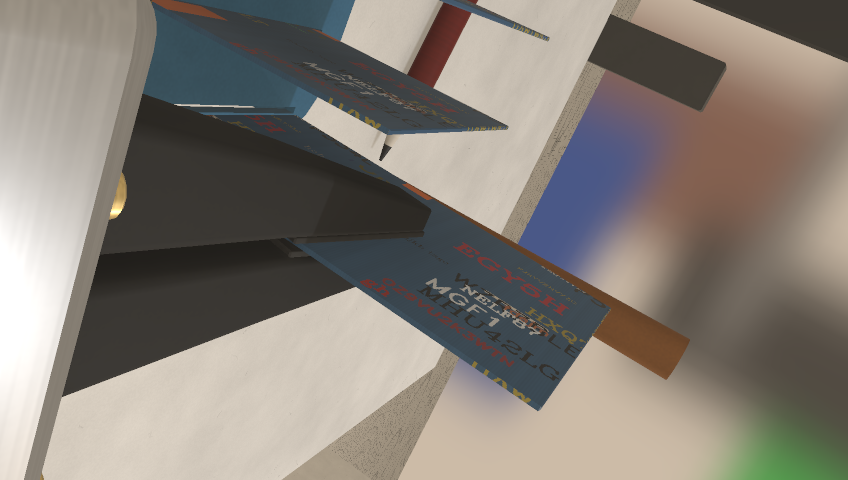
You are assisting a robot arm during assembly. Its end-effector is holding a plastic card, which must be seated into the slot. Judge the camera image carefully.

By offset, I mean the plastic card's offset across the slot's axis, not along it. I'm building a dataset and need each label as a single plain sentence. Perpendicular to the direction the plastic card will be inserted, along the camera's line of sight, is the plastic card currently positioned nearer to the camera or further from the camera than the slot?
It is positioned nearer to the camera.
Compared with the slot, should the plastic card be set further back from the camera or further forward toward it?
Further back
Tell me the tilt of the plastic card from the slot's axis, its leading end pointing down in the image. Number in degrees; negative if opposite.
-2
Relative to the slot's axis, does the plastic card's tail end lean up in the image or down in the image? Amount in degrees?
2° down
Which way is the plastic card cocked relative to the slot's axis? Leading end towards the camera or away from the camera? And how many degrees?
1° towards
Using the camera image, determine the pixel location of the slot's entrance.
[217, 108]
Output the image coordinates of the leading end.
[218, 116]
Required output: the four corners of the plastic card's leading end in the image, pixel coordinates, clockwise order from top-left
[117, 114], [292, 114], [290, 118], [116, 118]
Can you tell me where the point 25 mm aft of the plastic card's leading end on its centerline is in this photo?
[310, 175]
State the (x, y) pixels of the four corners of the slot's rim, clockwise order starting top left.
[113, 102], [293, 107], [291, 113], [111, 111]
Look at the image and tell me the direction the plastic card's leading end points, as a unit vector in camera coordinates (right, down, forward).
[-0.81, -0.51, 0.29]
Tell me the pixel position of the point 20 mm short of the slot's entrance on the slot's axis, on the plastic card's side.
[289, 151]
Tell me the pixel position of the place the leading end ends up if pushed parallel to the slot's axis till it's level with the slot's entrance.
[209, 110]
